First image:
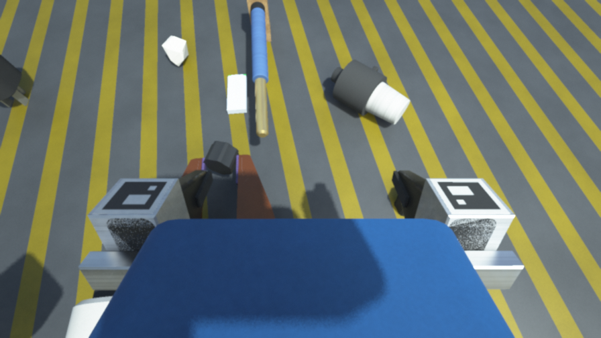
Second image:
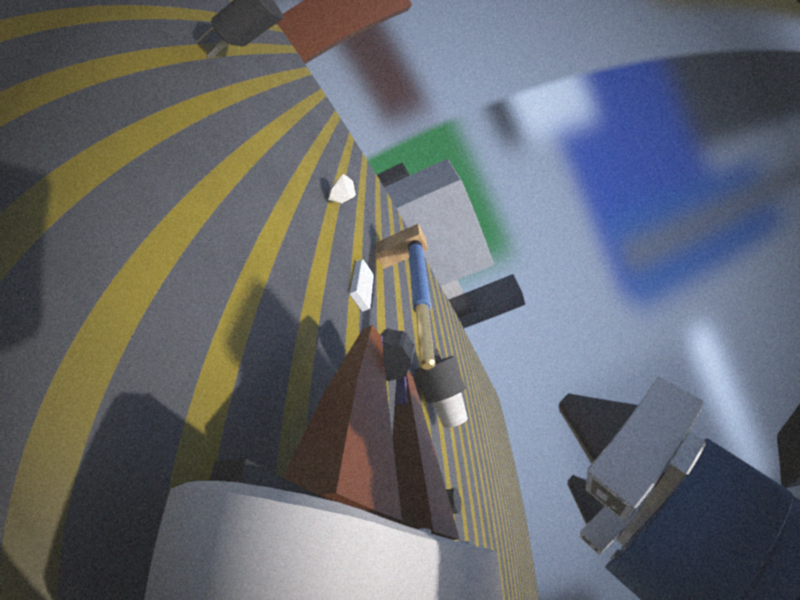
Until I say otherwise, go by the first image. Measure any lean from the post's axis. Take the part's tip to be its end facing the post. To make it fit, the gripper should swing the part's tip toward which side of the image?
Left
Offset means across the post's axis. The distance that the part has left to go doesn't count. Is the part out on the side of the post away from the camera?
Yes
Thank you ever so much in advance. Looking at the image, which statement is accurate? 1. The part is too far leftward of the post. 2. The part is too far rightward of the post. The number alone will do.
1
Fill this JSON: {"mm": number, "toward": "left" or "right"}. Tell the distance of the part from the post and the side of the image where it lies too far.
{"mm": 23.3, "toward": "left"}
